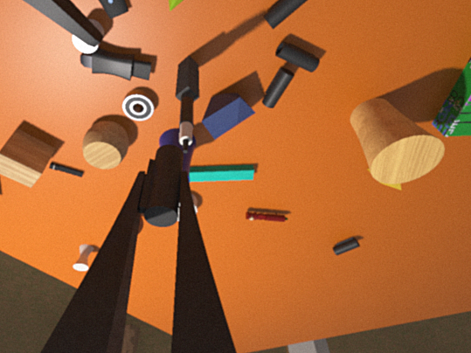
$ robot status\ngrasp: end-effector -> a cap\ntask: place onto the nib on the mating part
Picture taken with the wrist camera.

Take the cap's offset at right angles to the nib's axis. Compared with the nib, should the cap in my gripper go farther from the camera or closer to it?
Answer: It should go farther from the camera.
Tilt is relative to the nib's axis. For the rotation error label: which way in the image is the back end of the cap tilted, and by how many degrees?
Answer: Left, 2°
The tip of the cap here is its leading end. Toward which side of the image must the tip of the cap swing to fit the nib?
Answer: Left
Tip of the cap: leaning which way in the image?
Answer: Right
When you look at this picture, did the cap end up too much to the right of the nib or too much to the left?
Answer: left
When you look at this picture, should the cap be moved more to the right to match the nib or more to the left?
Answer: right
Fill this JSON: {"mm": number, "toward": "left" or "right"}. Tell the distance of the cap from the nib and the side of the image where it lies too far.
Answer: {"mm": 8.0, "toward": "left"}
